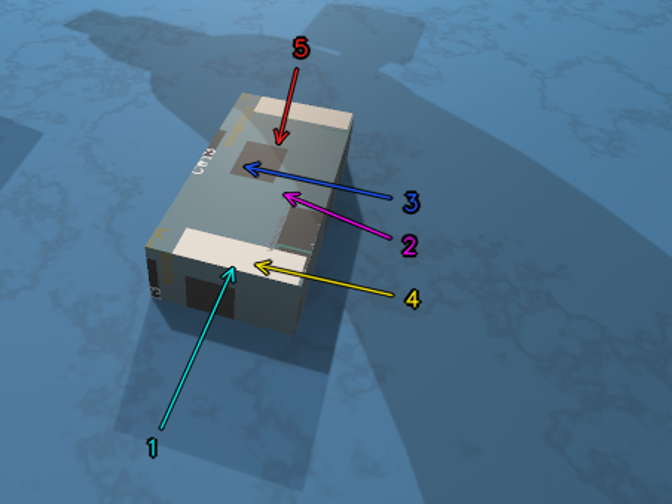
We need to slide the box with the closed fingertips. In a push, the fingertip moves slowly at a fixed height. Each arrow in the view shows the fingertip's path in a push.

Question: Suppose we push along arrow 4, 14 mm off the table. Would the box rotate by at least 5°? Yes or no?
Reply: Yes

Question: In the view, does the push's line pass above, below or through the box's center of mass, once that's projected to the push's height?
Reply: Below it

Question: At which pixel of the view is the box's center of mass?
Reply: (264, 195)

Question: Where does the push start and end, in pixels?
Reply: From (392, 295) to (256, 265)
